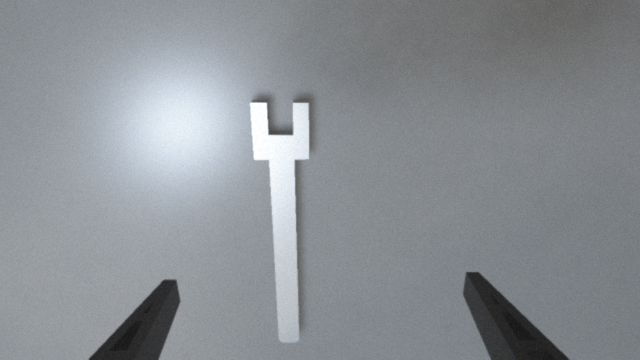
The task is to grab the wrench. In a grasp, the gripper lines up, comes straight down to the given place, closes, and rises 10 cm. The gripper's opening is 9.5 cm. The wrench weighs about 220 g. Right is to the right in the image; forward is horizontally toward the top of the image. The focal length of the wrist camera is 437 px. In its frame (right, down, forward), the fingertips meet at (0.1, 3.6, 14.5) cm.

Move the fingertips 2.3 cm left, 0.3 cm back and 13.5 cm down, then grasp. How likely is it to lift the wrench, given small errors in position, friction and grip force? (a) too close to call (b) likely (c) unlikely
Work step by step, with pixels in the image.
Open fingertips: (203, 152) and (357, 149)
Their height above the table: 0.4 cm
Way in: clear.
The fingers overlap it by 0.5 cm from their tips.
Width at the pads: 3.3 cm
Once gripped, the pads press on it head-on.
Weight: about 220 g
Center of mass: (284, 223), 5.0 cm horizontally from the middle of where it's gripped
The pads can hold that.
Answer: b

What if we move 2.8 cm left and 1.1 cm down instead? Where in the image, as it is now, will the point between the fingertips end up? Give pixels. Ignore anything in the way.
(242, 267)

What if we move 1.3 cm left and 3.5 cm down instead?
(288, 231)

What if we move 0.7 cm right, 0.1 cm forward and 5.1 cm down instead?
(336, 210)

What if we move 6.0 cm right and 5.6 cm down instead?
(452, 207)

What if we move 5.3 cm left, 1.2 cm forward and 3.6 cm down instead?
(184, 204)

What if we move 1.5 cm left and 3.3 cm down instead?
(282, 234)
